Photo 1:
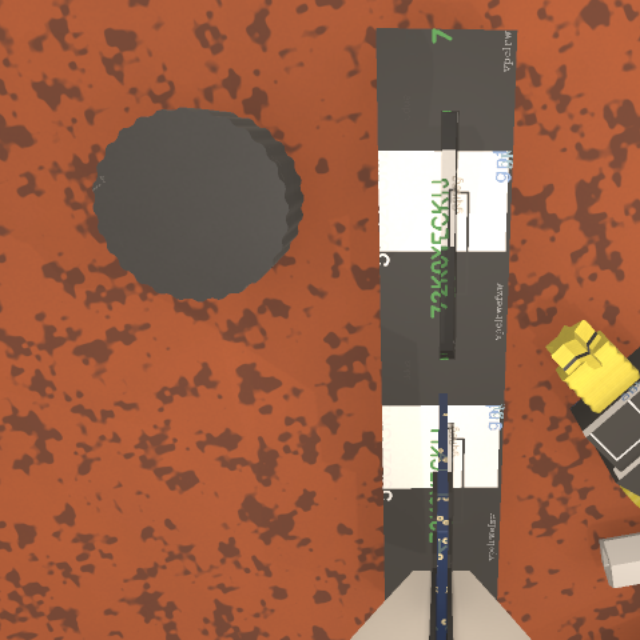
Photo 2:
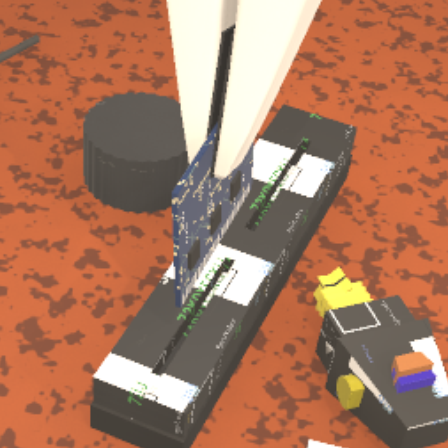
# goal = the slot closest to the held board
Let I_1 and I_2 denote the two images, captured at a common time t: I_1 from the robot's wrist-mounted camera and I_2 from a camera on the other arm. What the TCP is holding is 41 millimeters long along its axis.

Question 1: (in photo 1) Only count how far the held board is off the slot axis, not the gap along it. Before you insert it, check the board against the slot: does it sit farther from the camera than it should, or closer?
Closer

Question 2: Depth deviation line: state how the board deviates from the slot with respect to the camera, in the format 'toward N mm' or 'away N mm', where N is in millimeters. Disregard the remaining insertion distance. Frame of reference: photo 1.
toward 14.8 mm

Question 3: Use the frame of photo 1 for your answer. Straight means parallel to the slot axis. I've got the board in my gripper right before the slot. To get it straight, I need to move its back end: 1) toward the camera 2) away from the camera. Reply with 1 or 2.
1

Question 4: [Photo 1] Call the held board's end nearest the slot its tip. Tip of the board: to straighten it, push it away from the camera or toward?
Away

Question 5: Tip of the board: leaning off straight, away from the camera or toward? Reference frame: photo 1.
Toward

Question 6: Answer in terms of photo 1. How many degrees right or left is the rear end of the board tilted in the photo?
3° left.

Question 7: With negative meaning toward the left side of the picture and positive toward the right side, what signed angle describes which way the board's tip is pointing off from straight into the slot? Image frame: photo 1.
+3°
